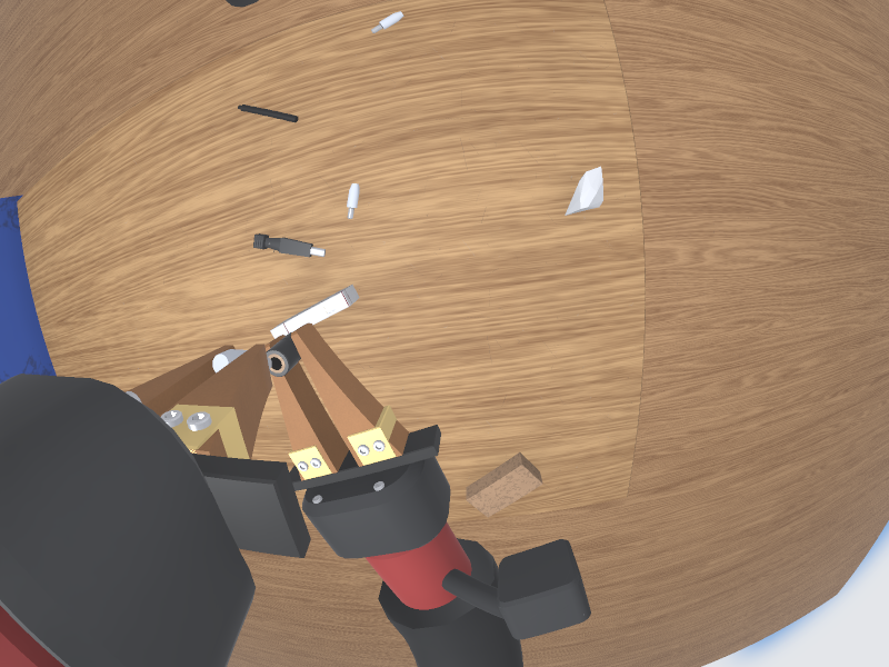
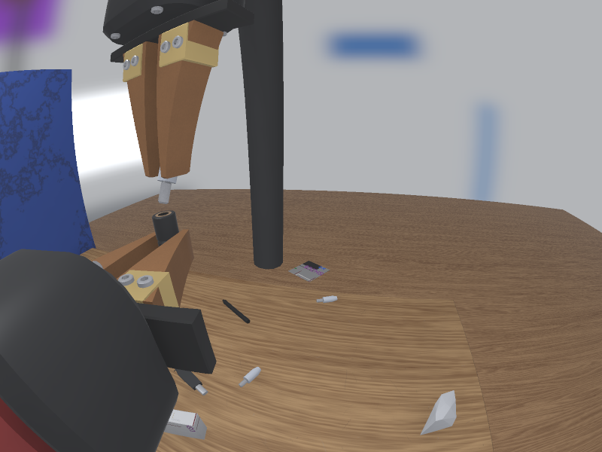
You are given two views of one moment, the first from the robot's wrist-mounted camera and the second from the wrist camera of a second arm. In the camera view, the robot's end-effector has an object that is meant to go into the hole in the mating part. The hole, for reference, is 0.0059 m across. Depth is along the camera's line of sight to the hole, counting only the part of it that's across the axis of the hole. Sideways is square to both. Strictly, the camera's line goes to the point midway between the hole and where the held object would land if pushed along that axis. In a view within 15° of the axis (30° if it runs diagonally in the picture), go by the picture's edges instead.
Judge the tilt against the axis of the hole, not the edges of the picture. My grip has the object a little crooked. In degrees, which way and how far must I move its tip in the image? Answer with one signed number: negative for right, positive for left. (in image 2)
-20°
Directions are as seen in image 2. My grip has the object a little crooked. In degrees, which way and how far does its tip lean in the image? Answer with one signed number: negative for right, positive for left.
20°
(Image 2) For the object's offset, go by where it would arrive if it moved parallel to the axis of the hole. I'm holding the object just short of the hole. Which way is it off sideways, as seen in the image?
Right.
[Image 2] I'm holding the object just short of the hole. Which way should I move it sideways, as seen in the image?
Left.
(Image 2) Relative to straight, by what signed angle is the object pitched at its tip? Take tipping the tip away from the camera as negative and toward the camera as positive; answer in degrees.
+12°
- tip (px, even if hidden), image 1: (266, 363)
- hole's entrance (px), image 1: (275, 363)
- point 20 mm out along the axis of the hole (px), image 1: (252, 385)
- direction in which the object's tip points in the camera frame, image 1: [0.02, 0.07, 1.00]
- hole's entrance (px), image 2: (163, 214)
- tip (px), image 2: (162, 203)
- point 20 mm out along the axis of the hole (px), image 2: (156, 174)
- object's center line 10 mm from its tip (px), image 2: (166, 183)
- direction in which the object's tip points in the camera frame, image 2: [-0.16, 0.99, 0.01]
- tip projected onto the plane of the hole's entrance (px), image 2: (164, 212)
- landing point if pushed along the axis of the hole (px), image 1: (272, 359)
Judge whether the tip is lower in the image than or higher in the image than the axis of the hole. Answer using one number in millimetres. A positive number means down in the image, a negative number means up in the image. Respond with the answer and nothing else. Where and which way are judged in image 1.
-2.4
